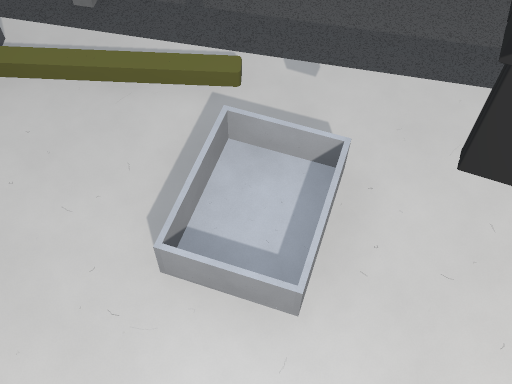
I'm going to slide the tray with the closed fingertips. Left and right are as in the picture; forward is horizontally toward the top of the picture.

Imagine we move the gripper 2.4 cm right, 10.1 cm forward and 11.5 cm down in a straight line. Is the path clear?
Yes.
